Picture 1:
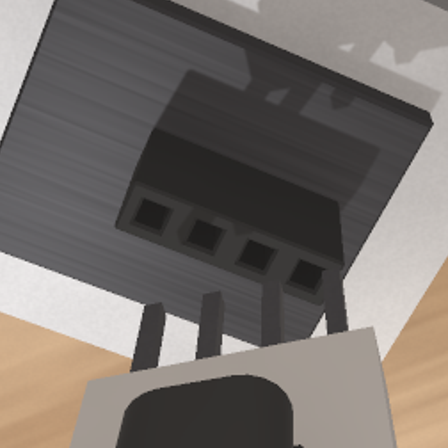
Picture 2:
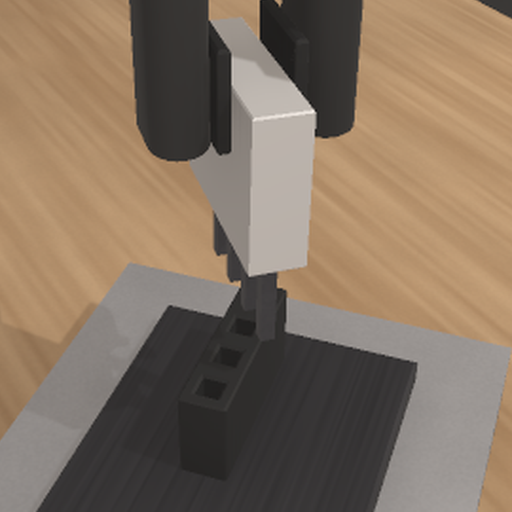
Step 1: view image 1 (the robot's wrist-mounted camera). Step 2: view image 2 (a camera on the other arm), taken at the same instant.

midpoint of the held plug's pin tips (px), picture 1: (243, 293)
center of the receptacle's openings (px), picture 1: (230, 247)
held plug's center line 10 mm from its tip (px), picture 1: (240, 347)
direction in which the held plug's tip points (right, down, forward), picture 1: [-0.03, -0.36, 0.93]
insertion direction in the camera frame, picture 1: [-0.01, -0.35, 0.94]
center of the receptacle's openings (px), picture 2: (235, 339)
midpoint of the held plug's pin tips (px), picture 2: (242, 291)
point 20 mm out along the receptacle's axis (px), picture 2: (235, 245)
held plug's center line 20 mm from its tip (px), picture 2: (244, 189)
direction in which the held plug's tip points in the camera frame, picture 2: [-0.03, 0.83, 0.56]
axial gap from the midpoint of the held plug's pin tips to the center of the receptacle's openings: 8.7 mm
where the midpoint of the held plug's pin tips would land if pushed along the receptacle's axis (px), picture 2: (242, 330)
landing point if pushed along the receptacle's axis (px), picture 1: (246, 254)
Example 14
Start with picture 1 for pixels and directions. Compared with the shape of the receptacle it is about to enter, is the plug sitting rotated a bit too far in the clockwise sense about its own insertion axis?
No
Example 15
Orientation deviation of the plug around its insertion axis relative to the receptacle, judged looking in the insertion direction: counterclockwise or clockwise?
counterclockwise
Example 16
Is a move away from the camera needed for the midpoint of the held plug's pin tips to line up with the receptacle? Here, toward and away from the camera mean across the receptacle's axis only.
no
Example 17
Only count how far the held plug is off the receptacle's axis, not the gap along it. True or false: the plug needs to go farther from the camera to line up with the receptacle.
False
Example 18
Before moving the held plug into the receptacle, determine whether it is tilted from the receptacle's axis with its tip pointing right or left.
left
